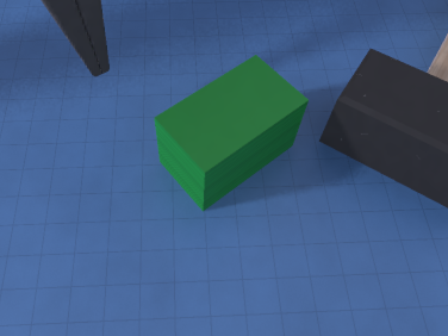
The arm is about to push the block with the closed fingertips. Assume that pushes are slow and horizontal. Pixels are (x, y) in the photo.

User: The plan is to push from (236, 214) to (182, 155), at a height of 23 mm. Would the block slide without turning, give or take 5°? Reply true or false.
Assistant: false
